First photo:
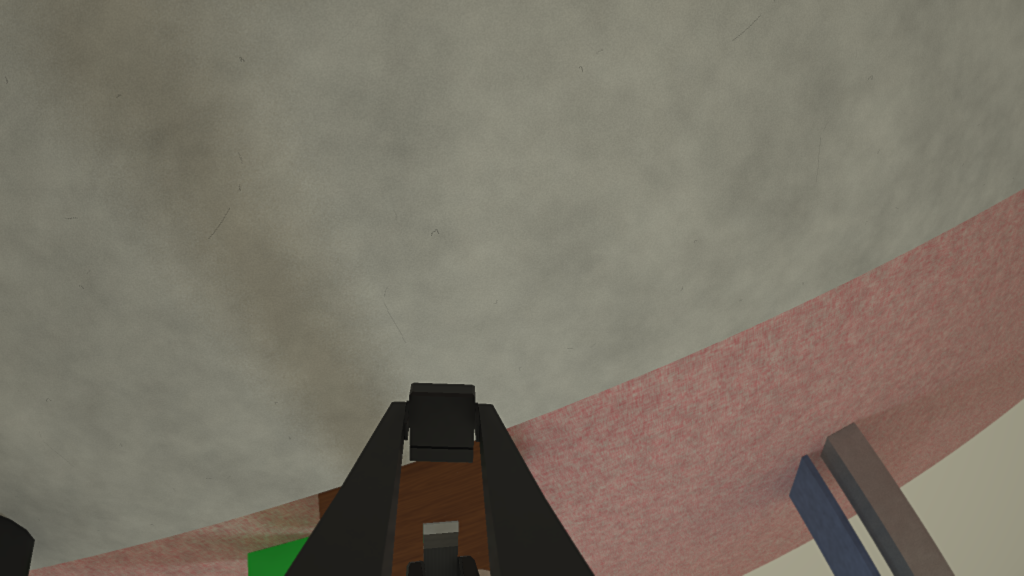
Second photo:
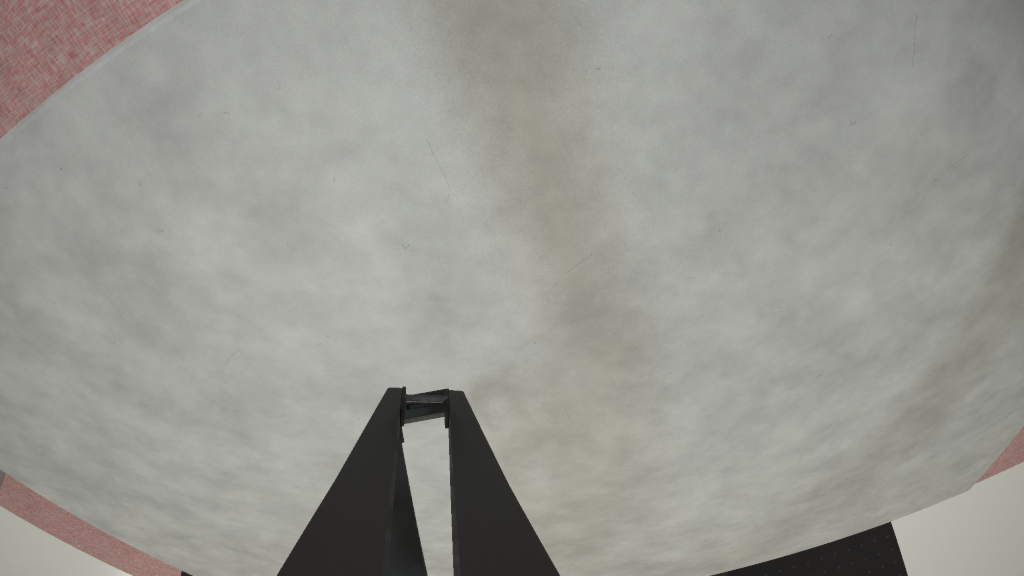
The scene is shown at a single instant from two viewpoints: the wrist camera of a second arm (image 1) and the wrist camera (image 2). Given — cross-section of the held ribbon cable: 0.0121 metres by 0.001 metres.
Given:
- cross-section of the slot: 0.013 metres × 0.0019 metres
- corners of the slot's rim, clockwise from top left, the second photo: (406, 404), (439, 398), (440, 403), (407, 409)
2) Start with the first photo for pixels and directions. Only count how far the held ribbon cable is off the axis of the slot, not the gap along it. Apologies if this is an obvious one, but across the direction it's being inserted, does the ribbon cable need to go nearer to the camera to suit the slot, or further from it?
further
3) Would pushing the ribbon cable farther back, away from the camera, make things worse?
No
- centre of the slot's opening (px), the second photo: (423, 404)
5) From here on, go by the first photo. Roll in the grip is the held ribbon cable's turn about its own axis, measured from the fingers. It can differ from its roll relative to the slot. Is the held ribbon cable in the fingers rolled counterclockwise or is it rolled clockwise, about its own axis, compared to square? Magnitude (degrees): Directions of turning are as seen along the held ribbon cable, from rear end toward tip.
1° counterclockwise
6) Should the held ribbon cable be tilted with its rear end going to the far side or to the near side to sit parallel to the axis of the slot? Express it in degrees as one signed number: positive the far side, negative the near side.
5
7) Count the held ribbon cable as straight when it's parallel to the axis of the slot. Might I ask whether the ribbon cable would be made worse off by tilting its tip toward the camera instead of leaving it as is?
No
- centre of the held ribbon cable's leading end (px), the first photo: (440, 522)
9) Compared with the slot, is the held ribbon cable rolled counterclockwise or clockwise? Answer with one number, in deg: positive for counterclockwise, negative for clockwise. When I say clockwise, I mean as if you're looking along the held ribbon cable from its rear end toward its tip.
-12
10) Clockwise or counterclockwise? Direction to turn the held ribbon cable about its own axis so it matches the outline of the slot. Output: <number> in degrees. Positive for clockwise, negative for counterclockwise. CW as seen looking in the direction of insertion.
-12
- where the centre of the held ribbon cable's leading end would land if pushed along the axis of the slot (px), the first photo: (441, 458)
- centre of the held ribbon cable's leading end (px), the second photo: (424, 401)
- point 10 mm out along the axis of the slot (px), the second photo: (423, 401)
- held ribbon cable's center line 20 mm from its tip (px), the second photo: (425, 398)
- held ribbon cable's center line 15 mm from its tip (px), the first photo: (440, 558)
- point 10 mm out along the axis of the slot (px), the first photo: (441, 481)
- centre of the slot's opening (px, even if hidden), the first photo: (441, 455)
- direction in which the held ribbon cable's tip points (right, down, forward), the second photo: [-0.16, 0.23, 0.96]
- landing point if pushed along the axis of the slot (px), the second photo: (424, 408)
